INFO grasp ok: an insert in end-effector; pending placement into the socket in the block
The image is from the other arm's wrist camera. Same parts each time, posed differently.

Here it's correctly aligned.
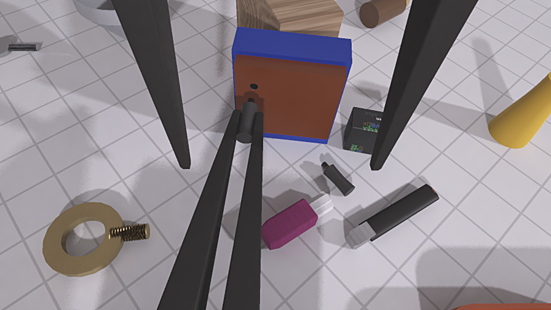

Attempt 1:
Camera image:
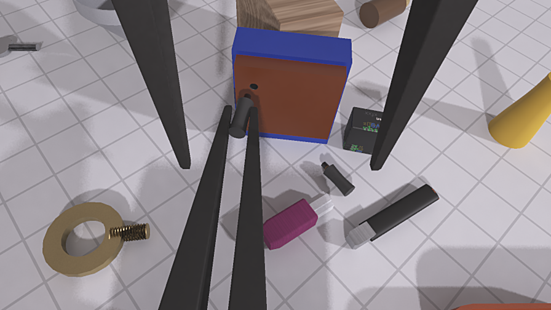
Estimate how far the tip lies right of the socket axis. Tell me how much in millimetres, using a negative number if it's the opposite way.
-2.5
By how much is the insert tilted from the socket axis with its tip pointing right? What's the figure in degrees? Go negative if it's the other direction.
4
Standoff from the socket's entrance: 7.8 mm

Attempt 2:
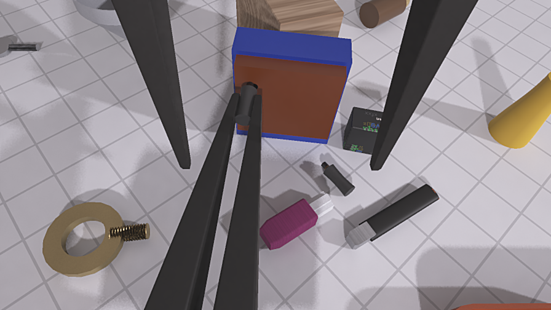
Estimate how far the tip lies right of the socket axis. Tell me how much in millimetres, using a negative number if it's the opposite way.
-2.3
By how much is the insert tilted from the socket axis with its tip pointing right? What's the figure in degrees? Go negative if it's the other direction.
0
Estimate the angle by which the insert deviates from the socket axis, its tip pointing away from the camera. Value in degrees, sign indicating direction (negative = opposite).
0
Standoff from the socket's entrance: 0.1 mm

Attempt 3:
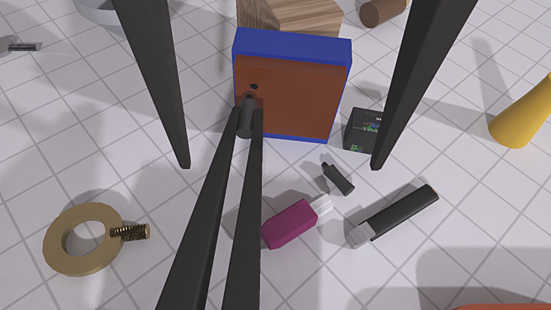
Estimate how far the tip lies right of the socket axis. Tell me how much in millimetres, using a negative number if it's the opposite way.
-1.5
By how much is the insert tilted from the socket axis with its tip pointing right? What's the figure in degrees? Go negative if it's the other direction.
-3
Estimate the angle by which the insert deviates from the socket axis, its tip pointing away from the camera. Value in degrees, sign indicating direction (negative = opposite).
0
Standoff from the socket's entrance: 5.5 mm

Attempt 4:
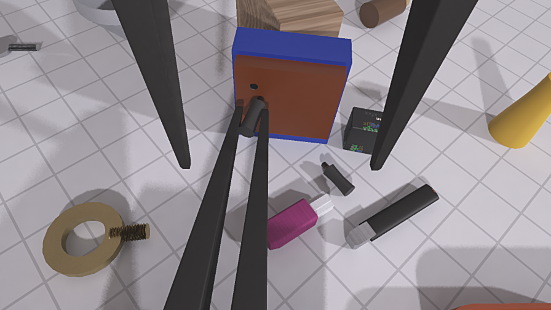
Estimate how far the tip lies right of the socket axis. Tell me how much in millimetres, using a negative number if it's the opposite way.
5.4
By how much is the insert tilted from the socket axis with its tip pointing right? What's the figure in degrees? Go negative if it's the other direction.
11
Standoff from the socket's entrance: 0.5 mm

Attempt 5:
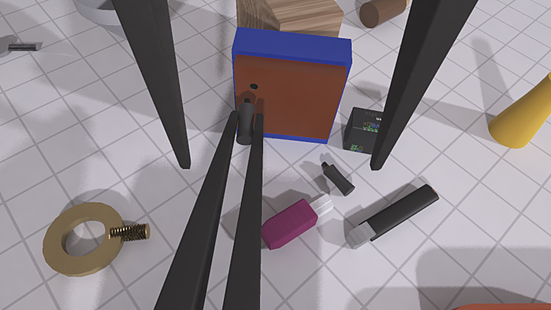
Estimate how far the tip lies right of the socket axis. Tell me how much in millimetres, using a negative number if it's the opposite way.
-2.5
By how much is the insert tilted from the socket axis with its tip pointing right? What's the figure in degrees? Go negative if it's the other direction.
-6
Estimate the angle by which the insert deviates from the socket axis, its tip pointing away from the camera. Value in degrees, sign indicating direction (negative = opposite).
-3
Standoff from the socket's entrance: 11.6 mm

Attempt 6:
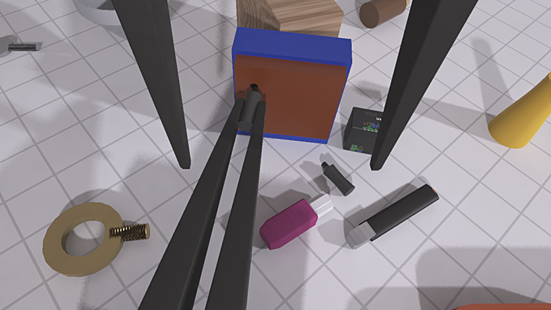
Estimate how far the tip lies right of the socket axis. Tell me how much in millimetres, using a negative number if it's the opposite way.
1.3
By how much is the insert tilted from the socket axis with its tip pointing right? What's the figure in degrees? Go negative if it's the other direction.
3
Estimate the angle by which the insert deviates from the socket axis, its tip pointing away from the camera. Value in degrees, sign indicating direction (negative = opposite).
-3
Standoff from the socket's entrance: 1.6 mm

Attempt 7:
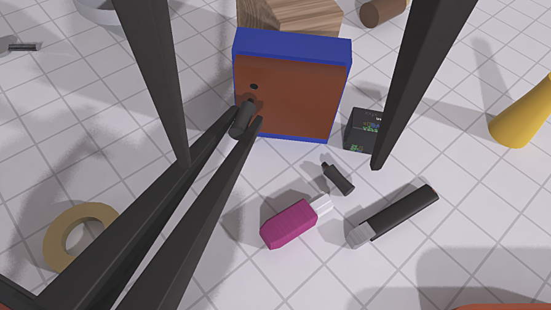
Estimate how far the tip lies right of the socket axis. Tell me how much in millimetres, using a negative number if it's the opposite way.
-0.2
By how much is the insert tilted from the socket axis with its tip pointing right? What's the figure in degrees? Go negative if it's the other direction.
9
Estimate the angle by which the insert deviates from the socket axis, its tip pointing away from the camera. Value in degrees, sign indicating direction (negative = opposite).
4
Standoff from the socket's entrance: 8.5 mm
